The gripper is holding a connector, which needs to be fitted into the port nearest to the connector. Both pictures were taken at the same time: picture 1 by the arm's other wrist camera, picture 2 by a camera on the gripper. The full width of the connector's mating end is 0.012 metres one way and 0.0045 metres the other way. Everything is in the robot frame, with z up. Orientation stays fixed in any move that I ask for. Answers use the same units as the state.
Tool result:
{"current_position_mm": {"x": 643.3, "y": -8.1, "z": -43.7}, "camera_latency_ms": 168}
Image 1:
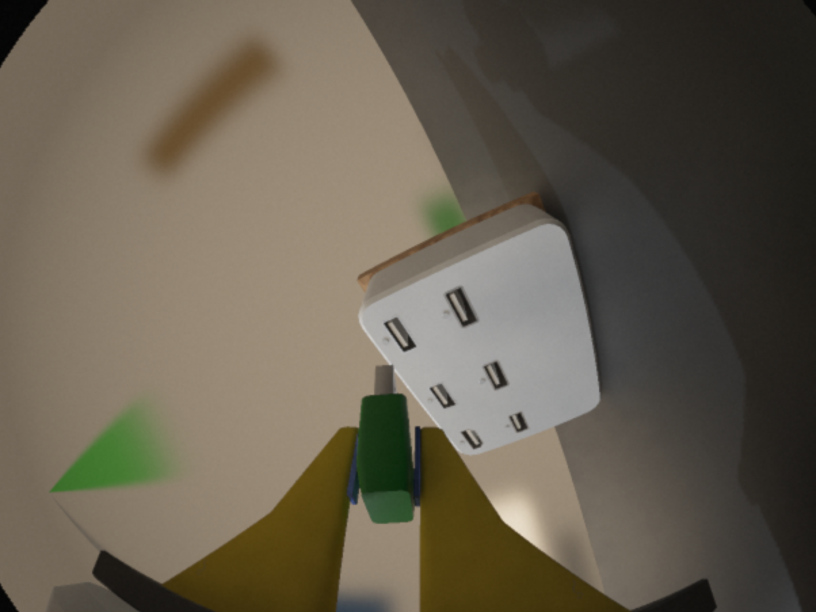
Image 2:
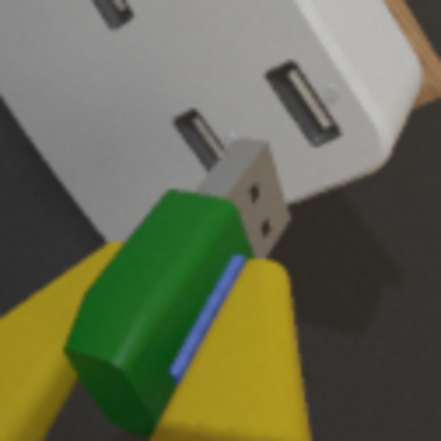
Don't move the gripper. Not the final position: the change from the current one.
{"x": 0.0, "y": 0.0, "z": 0.0}
